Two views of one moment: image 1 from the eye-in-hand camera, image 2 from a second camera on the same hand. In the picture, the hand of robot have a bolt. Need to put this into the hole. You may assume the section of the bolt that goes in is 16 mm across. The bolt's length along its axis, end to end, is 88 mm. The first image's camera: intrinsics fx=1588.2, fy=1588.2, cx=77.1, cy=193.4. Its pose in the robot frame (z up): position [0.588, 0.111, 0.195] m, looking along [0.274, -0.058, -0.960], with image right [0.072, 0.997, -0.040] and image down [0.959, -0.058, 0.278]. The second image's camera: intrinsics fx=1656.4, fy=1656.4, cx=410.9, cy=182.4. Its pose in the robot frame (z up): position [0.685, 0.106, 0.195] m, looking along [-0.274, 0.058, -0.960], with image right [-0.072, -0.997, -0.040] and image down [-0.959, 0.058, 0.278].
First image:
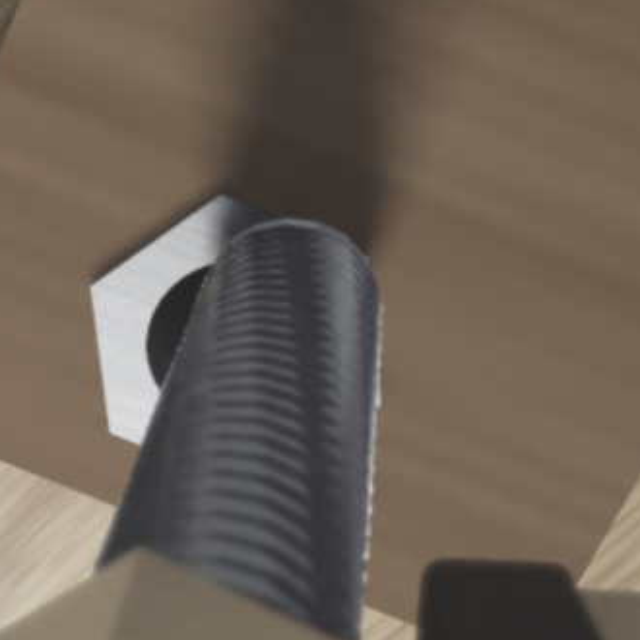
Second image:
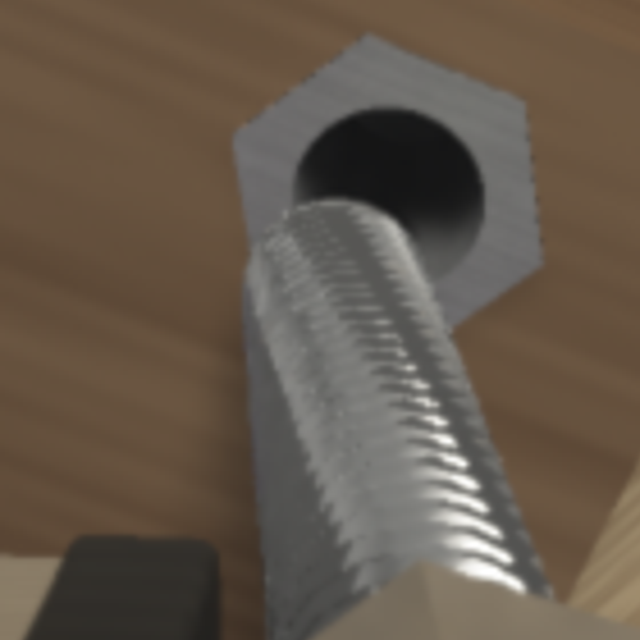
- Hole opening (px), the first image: [236, 346]
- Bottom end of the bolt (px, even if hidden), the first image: [292, 298]
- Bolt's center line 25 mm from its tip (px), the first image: [268, 409]
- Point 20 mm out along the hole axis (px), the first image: [250, 437]
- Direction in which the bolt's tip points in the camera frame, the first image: [0.20, -0.27, 0.94]
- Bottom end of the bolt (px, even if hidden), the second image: [333, 283]
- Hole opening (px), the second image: [388, 201]
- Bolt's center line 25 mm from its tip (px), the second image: [359, 400]
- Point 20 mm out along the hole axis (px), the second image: [374, 277]
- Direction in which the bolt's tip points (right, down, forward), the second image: [-0.12, -0.28, 0.95]
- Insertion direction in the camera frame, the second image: [0.04, -0.28, 0.96]
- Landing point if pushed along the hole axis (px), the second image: [337, 267]
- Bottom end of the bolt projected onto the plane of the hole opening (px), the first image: [288, 283]

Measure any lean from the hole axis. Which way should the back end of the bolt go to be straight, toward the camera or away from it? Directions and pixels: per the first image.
Away from the camera, by 2°.

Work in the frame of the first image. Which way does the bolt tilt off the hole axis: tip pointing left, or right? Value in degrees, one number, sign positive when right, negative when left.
9

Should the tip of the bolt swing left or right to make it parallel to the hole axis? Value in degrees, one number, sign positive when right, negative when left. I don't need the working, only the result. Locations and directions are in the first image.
-9

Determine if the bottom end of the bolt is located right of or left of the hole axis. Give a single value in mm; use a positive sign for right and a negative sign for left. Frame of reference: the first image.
5.8

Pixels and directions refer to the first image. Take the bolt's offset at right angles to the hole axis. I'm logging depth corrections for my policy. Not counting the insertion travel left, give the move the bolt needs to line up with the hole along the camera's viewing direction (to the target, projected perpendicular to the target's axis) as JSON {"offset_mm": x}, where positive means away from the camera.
{"offset_mm": 5.1}

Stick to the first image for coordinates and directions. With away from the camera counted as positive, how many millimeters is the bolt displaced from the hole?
-5.1 mm

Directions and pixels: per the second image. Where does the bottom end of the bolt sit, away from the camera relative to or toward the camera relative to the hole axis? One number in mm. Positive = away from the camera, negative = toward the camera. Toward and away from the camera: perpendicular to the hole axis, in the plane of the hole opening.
7.0

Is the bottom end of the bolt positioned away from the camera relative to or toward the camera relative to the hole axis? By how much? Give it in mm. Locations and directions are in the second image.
7.0 mm away

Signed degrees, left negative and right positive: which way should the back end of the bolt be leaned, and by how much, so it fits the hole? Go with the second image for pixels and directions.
-9°

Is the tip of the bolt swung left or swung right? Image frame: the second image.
It's swung left.
